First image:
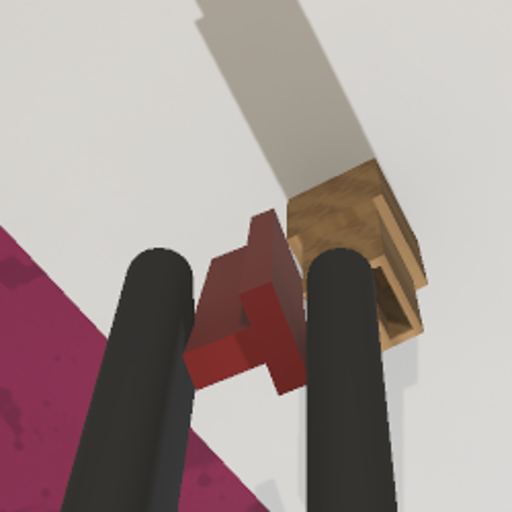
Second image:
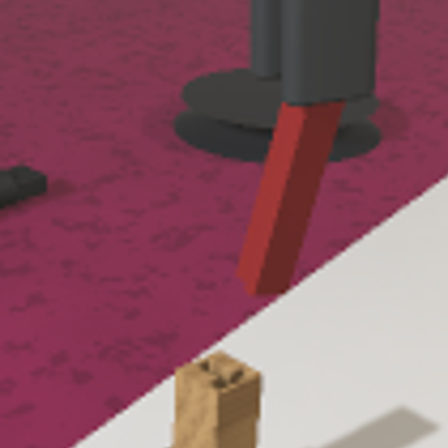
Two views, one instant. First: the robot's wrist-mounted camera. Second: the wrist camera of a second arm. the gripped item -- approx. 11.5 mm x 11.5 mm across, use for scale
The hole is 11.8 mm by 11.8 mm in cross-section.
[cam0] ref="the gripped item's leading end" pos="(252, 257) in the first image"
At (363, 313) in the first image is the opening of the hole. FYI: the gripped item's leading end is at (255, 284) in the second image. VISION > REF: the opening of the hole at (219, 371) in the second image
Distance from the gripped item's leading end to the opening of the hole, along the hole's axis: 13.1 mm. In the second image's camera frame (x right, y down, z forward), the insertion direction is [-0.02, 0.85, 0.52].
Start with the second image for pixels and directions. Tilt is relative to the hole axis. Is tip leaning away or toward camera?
toward
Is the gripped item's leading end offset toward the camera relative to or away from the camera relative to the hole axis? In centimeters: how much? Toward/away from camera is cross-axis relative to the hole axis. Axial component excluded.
away, 2.09 cm
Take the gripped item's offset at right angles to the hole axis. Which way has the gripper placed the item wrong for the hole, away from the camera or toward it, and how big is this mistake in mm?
Away from the camera, 20.9 mm.
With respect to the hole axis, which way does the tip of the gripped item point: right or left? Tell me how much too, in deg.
left, 11 deg
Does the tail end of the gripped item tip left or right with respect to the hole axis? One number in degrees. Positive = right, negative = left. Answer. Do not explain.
11
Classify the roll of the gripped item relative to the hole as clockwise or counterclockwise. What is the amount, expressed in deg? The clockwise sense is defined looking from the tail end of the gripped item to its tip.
clockwise, 5 deg
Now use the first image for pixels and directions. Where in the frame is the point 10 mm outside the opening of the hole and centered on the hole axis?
(365, 337)
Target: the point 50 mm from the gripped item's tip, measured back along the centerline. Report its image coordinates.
(244, 321)
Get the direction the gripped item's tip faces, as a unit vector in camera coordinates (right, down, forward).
[-0.02, 0.00, 1.00]
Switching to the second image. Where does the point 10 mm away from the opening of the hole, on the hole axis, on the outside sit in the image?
(221, 334)
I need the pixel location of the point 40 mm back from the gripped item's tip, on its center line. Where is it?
(300, 129)
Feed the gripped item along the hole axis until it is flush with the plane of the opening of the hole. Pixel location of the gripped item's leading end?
(252, 331)
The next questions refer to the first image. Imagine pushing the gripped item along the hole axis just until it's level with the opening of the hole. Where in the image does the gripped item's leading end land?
(254, 229)
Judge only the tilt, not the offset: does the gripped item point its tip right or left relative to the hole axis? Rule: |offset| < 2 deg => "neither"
neither
